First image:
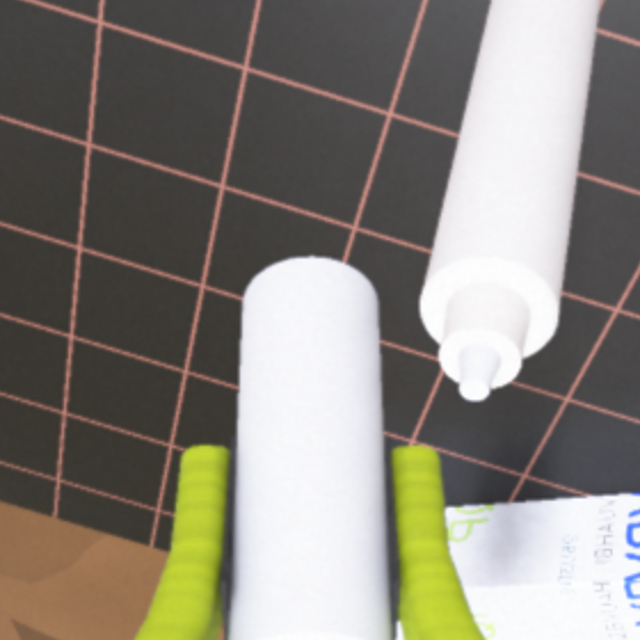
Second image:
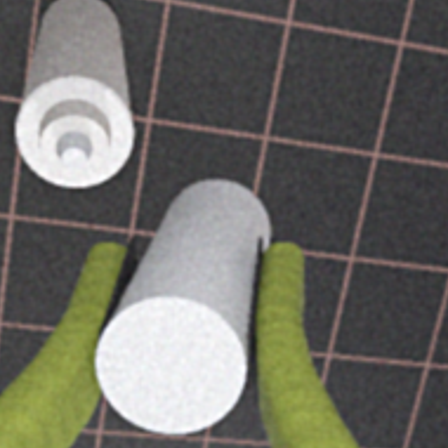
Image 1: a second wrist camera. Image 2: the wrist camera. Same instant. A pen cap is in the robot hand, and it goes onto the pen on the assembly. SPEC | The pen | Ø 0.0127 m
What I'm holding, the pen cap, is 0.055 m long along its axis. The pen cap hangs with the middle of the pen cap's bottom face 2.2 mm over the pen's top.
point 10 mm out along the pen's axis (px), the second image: (73,178)
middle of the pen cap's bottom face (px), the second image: (217,229)
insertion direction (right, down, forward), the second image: [-0.21, -0.36, 0.91]
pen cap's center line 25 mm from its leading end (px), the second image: (200,280)
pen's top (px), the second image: (74,159)
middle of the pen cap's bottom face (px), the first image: (310,305)
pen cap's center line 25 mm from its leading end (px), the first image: (310,455)

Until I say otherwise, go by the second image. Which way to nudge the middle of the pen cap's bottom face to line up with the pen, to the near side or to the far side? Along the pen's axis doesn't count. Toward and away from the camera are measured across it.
near side

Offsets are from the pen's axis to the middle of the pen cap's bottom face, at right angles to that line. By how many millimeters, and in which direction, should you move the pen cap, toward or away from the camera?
14.9 mm toward the camera
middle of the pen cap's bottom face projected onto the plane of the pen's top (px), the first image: (314,294)
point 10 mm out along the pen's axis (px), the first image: (464,442)

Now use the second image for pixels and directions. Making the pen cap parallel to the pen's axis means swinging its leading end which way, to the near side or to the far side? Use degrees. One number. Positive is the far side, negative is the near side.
-5

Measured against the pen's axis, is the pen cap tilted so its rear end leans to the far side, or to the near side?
near side
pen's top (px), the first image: (474,390)
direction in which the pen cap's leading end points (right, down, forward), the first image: [0.00, -0.81, 0.59]
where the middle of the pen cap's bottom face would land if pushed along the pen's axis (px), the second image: (216,225)

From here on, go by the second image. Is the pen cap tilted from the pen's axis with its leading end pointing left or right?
right

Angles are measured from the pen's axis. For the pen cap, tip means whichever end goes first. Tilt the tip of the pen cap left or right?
Left

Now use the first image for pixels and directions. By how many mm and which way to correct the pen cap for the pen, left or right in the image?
24.2 mm right

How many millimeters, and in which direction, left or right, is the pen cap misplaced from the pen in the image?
24.2 mm, left
